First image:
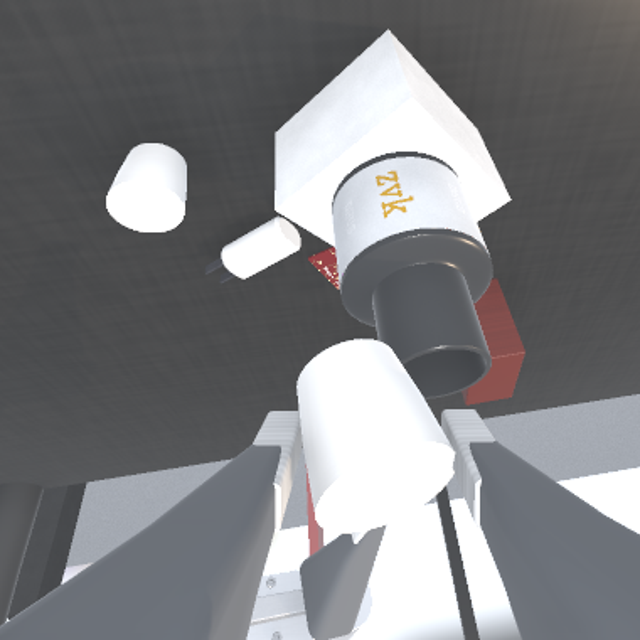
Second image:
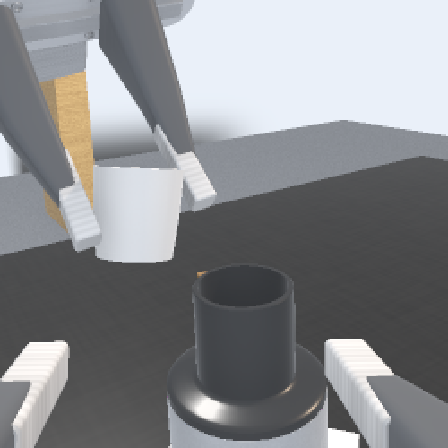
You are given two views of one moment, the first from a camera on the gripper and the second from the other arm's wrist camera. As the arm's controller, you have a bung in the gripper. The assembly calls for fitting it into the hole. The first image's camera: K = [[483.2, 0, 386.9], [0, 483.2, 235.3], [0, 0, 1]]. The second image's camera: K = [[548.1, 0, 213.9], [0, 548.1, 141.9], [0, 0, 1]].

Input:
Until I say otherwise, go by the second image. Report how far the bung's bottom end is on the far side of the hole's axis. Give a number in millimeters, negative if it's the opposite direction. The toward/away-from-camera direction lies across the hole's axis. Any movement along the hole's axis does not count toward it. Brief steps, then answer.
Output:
The second image: leading end at (134, 256), hole at (242, 284)
The first image: leading end at (347, 375), hole at (439, 374)
Let g be the gap along the axis, d the offset away from the second image's camera, and s the offset to the right in the second image
s ≈ -40.1 mm
In the second image it looks 11.7 mm out along the axis: 0.9 g + 0.44 d + 0.05 s = 11.7
In the first image it looks -5.3 mm out along the axis: 0.9 g - 0.34 d + 0.26 s = -5.3
Solving: g = 9.9 mm, d = 11.0 mm
Answer: 11.0

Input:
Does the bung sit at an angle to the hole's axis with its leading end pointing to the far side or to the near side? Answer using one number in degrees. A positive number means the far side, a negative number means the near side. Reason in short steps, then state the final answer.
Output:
If it were straight, the bung would be seen about 67° from end-on
It's seen about 81° from end-on
Its rear end leans 81 - 67 = 14° to the far side, so its leading end points to the near side
Answer: -14

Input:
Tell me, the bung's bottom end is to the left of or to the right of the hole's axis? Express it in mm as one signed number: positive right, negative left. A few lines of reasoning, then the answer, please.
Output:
Leading end at (134, 256), hole at (242, 284)
Gap along the axis ≈ 9.8 mm
Pushed straight in, it lands at (136, 279)
Its miss has a component of 105.8 px left
Scale that way ≈ 2.64 px/mm
Offset = 105.8 / 2.64 = 40.1 mm
Answer: -40.1

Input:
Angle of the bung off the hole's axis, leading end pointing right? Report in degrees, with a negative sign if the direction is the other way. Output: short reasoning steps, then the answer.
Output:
Leading end at (134, 256)
30 mm back along its center line: (138, 177)
If it were straight, that would be at (128, 180)
The difference has a component of 8.6 px right
At about 2.65 px/mm, that's 8.6 / 2.65 = 3.2 mm
Its rear end leans asin(3.2 / 30) = 6° that way, so its leading end points left
Answer: -6
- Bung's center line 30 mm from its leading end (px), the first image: (383, 474)
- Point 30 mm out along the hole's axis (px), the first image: (461, 465)
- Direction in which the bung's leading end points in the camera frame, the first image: [-0.35, -0.56, 0.75]
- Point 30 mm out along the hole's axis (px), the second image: (239, 207)
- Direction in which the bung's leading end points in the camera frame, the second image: [-0.05, 1.00, -0.05]
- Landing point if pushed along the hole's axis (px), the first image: (344, 345)
